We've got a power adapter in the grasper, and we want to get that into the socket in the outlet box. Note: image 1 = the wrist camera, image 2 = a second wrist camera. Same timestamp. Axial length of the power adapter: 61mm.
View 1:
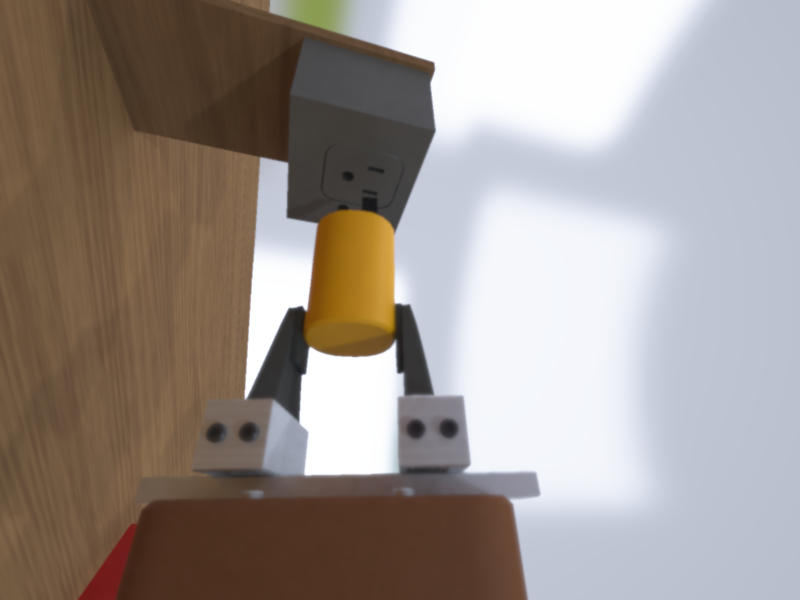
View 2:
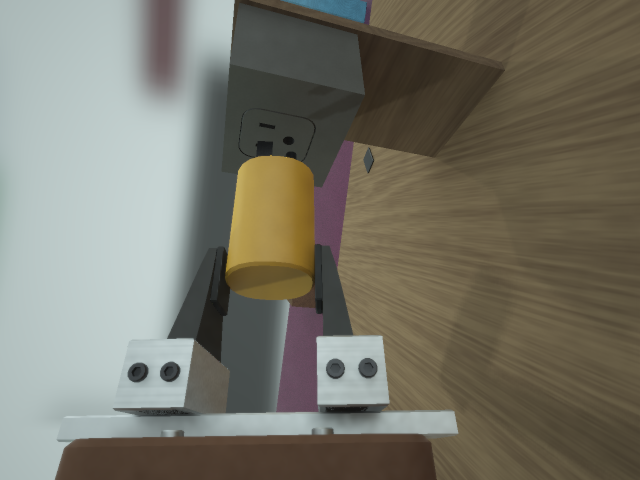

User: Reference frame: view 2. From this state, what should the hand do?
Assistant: Turn the power adapter 10° clockwise, as seen from its back end. Move the power adapter 1.0 mm left and 4.3 mm farther from the camera. Then slide it straight in.
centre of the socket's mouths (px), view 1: (361, 179)
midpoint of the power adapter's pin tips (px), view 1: (357, 208)
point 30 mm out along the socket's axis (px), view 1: (358, 231)
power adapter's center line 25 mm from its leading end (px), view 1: (354, 255)
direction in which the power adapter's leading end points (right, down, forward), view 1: [-0.01, -0.86, 0.51]
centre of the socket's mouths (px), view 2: (276, 138)
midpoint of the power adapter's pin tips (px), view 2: (277, 153)
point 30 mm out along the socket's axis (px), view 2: (273, 190)
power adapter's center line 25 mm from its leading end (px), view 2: (275, 200)
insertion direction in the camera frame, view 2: [-0.02, -0.87, 0.49]
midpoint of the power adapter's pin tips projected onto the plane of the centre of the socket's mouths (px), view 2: (278, 131)
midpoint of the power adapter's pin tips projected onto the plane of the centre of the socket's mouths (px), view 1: (358, 186)
